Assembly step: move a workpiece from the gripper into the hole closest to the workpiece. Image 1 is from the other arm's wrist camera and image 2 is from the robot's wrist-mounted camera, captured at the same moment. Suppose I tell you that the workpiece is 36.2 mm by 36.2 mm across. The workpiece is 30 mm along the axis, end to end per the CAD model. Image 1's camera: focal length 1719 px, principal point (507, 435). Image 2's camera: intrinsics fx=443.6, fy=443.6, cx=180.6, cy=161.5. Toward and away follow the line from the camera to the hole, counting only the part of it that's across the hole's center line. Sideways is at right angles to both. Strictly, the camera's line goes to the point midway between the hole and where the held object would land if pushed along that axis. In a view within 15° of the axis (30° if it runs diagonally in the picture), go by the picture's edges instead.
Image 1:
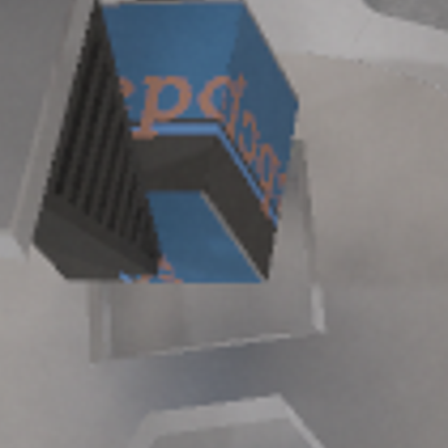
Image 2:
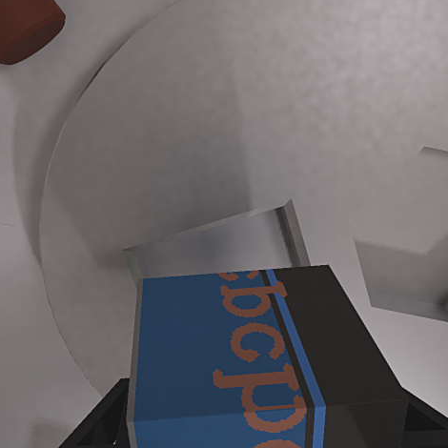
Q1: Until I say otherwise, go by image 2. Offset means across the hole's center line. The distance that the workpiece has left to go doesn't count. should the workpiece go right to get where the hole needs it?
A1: yes

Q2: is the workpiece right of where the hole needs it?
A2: no

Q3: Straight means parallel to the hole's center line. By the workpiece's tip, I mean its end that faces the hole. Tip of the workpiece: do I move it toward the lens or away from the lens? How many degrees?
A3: Away from the lens, 10°

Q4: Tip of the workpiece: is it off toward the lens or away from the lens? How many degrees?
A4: Toward the lens, 10°

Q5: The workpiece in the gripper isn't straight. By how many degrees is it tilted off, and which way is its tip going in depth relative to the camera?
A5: 10°, tip toward the camera

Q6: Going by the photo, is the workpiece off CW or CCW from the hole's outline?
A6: It's off 14° CW.

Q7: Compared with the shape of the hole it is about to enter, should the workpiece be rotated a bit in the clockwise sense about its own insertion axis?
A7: No

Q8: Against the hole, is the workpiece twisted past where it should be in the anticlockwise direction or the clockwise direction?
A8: clockwise

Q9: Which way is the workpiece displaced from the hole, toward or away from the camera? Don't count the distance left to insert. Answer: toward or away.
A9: toward
